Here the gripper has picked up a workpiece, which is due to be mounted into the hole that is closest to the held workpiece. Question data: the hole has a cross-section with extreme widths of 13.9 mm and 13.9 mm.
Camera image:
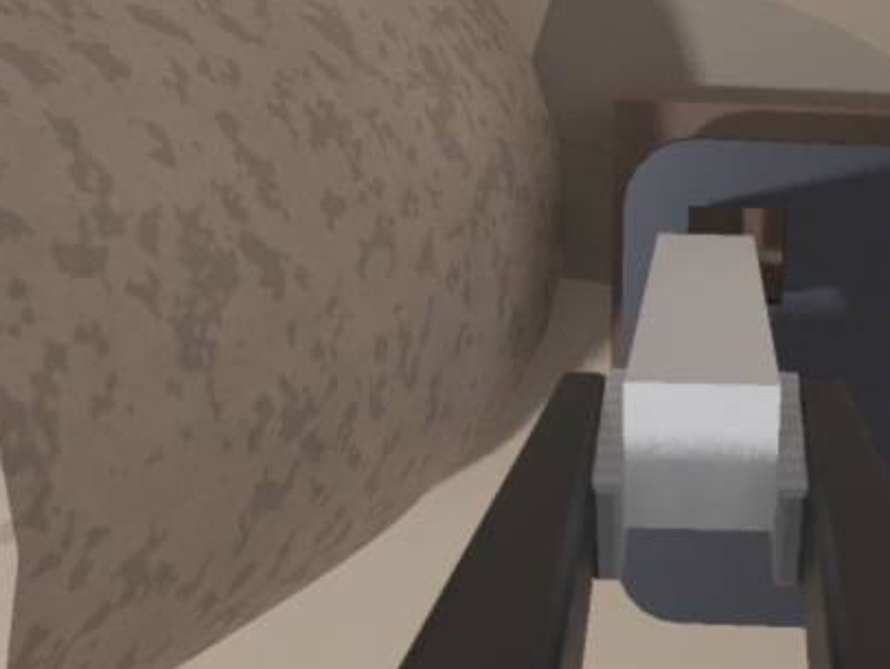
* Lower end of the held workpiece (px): (704, 281)
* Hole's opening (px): (735, 255)
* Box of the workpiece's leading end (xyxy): [657, 233, 753, 328]
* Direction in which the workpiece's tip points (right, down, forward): [0.00, -0.26, 0.97]
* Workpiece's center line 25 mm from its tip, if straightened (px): (703, 329)
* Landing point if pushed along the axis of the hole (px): (705, 256)
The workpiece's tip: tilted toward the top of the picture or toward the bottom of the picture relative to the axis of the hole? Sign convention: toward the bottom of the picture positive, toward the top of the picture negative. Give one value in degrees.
0
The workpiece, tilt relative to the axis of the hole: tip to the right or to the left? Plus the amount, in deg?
0 degrees
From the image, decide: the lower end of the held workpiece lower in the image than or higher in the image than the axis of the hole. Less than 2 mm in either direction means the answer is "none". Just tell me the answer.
none
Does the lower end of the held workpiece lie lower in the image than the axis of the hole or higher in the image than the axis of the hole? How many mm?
Lower, 0.1 mm
